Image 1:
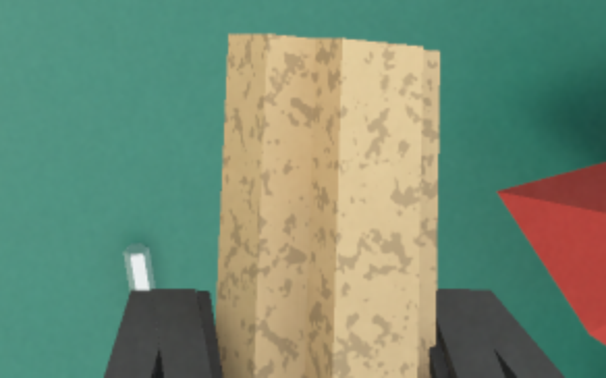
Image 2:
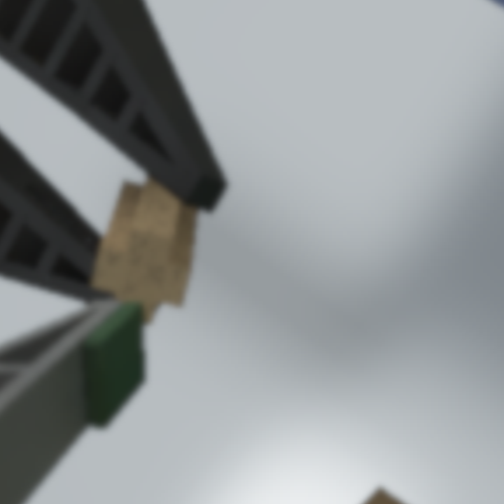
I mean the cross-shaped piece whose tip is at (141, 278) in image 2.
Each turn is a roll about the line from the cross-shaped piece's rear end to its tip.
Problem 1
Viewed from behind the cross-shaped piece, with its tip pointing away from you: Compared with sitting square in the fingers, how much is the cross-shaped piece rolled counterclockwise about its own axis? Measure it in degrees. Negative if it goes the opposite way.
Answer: -15
